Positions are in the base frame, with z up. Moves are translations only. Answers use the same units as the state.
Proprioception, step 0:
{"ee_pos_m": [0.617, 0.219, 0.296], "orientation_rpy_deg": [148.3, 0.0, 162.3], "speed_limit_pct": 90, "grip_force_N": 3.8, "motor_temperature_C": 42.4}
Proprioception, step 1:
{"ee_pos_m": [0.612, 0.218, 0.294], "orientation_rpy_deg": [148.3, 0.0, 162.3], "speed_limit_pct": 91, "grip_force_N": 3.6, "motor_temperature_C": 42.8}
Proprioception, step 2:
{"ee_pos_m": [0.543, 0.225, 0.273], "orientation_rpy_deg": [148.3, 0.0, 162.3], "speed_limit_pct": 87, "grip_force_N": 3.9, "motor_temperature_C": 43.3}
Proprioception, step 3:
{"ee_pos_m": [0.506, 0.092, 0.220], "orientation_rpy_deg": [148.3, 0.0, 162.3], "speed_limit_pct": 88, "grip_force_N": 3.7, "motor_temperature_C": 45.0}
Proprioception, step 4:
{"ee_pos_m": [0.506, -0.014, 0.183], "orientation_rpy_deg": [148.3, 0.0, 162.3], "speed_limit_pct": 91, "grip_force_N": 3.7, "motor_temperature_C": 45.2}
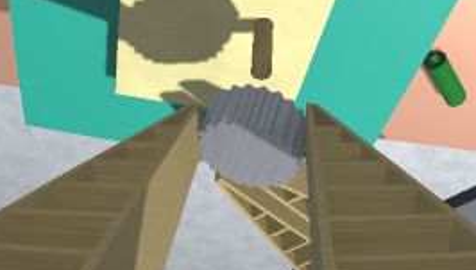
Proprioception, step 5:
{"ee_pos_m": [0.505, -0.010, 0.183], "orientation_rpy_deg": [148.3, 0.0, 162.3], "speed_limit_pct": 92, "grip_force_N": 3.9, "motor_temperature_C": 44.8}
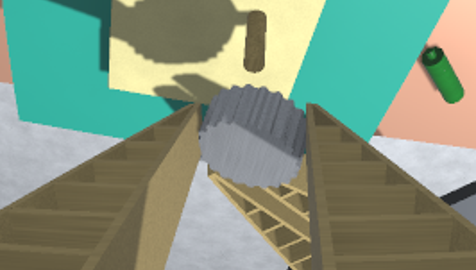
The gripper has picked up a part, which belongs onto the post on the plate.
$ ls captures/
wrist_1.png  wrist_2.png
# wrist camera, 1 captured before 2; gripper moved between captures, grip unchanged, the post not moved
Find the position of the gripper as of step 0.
[0.617, 0.219, 0.296]

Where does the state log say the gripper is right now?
[0.505, -0.010, 0.183]
